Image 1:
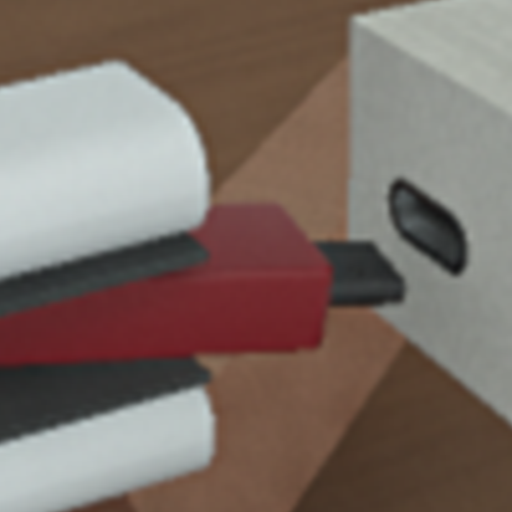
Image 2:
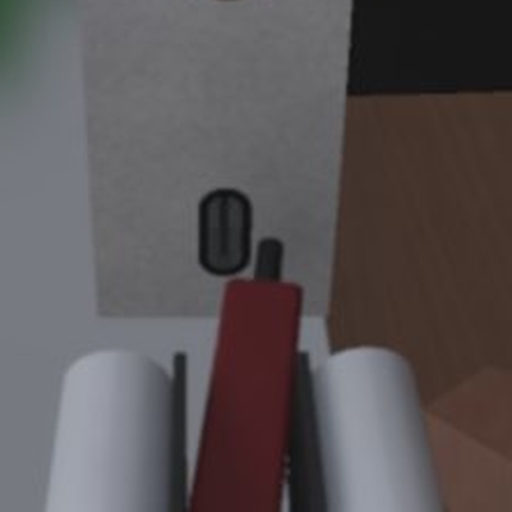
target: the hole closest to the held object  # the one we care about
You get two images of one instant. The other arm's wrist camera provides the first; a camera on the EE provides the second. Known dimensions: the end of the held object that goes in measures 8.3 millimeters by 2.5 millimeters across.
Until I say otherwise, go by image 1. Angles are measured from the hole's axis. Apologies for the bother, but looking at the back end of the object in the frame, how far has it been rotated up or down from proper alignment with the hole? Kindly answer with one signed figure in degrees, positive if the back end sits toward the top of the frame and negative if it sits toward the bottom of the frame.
+12°
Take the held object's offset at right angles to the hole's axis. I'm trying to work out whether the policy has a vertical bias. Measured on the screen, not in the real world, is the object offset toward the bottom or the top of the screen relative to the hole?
Bottom
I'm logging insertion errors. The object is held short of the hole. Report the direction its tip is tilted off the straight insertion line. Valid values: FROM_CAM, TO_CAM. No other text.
TO_CAM
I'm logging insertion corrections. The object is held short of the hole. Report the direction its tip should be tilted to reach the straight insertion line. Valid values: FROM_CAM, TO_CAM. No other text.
FROM_CAM
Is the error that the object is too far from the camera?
Yes
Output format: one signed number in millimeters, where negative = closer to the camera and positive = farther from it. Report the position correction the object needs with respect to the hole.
-4
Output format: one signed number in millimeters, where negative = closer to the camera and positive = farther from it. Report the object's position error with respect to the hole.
4
